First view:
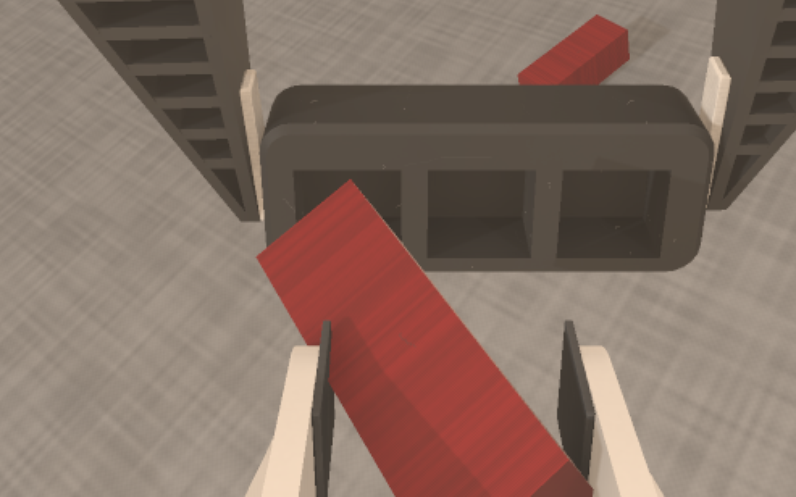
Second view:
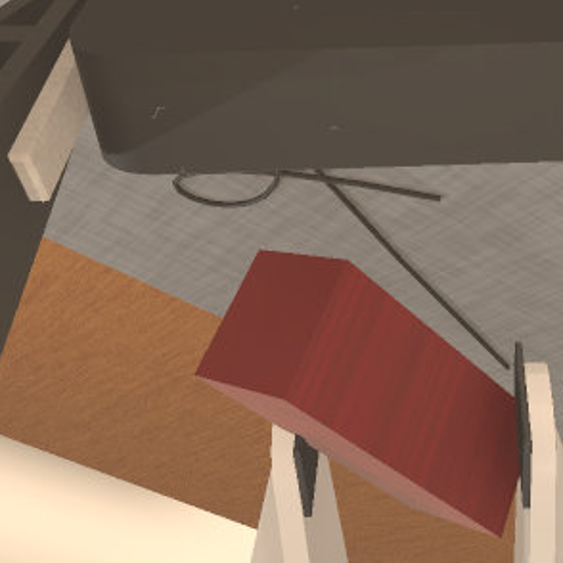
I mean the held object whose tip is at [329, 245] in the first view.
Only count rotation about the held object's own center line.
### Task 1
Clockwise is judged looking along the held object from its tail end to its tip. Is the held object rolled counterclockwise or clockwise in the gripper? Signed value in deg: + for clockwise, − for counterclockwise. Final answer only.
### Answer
-26
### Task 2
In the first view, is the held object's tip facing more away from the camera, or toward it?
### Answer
away
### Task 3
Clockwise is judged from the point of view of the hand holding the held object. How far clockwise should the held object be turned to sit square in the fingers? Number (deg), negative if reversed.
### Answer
+26
